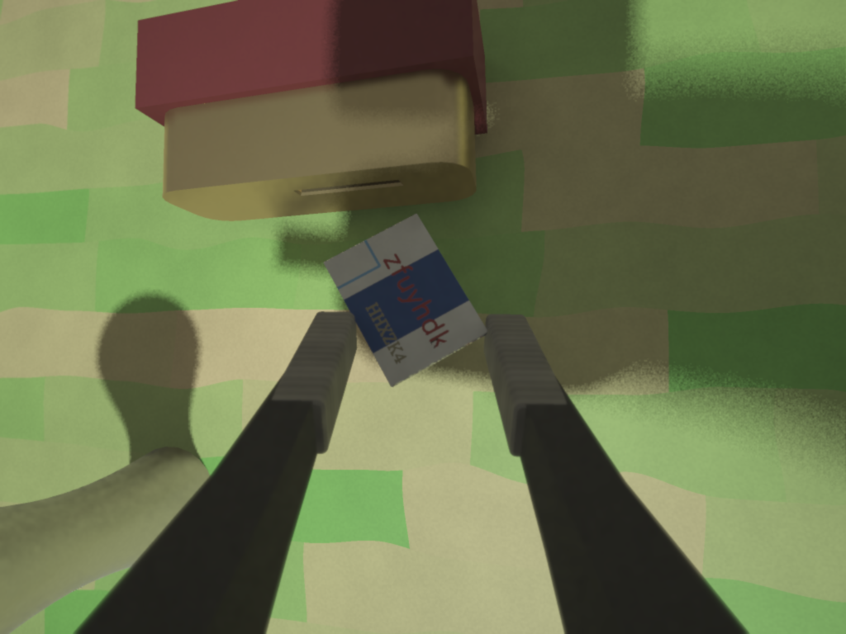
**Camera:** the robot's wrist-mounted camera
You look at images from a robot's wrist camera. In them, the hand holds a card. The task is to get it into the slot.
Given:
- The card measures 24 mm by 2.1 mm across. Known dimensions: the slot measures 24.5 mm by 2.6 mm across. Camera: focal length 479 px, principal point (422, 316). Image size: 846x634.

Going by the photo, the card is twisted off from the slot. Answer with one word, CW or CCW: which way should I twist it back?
CCW

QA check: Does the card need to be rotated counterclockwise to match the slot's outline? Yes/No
Yes

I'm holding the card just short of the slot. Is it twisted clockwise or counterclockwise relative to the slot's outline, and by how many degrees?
Clockwise, 14 degrees.

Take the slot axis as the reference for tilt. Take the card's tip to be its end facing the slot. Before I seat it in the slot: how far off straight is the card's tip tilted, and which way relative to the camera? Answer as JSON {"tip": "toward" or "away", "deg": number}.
{"tip": "away", "deg": 12}

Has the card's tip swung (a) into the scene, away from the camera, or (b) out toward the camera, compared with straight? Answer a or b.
a

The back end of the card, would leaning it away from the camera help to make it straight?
Yes

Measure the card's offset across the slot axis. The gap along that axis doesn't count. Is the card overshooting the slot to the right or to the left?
right

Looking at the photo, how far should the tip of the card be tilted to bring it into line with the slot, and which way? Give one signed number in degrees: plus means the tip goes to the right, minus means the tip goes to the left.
27°
